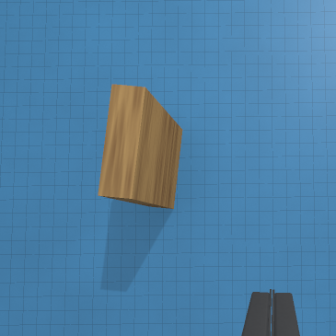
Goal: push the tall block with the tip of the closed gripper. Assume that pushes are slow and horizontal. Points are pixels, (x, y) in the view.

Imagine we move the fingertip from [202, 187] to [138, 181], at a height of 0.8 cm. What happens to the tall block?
It slides, and turns clockwise by about 55° (seen from above).
